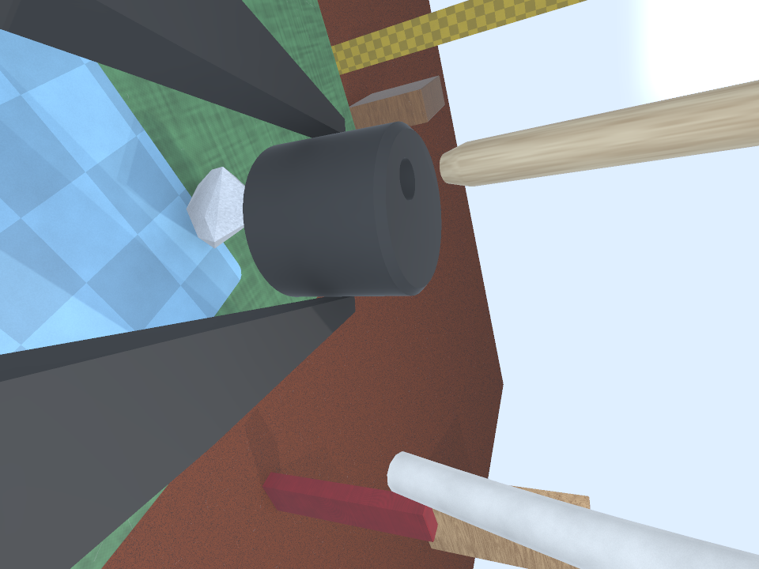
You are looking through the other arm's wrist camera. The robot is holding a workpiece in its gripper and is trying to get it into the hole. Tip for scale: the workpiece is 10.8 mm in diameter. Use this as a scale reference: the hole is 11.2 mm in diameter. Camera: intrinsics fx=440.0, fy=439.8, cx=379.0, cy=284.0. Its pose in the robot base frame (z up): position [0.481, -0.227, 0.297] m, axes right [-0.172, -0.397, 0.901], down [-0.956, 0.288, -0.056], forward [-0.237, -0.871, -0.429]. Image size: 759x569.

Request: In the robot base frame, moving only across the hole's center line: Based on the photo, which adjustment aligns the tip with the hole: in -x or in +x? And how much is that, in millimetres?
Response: 1.4 mm -x

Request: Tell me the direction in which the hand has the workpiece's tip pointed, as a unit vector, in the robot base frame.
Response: [0.00, -0.22, -0.98]

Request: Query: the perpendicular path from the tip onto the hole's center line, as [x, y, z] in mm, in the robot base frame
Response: [-1.4, 0.2, -0.1]

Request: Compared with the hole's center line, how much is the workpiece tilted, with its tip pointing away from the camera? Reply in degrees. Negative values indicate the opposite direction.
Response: 12

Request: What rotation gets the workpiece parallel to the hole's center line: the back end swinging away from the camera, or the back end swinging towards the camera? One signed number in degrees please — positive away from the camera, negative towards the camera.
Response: 12
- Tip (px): (446, 168)
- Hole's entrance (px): (407, 179)
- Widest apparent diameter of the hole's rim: 43 px
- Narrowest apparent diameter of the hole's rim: 15 px
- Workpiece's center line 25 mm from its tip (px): (548, 150)
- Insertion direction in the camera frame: [-0.90, 0.02, 0.43]
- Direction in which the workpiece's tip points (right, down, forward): [-0.79, 0.00, 0.61]
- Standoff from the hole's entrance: 10.8 mm
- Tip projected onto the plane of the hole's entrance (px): (407, 173)
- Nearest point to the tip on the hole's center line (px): (447, 174)
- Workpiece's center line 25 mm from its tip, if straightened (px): (552, 154)
